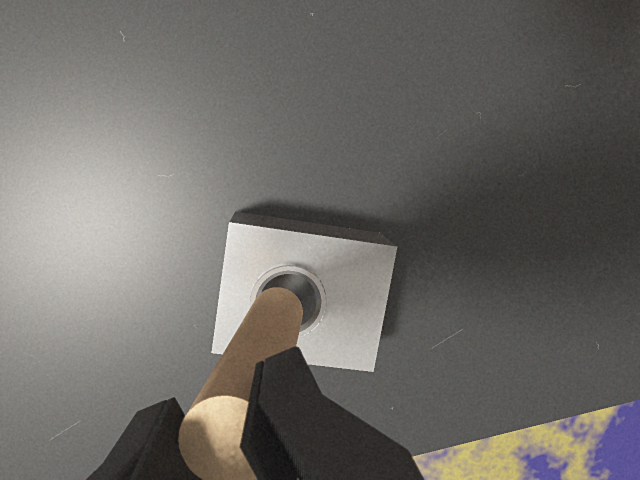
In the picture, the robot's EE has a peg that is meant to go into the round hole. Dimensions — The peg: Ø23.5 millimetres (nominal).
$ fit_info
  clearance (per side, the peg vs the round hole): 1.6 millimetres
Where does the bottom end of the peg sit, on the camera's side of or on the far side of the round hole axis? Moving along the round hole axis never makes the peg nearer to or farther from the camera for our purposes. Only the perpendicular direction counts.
Far side
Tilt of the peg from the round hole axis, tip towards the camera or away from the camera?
Away
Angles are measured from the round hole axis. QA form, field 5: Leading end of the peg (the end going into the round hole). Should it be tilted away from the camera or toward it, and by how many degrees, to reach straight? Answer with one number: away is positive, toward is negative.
-3°
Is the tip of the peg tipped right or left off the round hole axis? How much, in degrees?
7 deg right
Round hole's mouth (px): (288, 302)
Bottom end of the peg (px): (277, 312)
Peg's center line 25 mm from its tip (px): (270, 329)
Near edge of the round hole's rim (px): (286, 275)
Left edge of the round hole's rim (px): (259, 305)
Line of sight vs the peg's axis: 18 deg
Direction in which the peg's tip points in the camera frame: [0.04, -0.14, 0.99]
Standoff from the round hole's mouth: 2.6 mm
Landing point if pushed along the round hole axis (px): (277, 310)
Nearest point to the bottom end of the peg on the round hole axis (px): (288, 304)
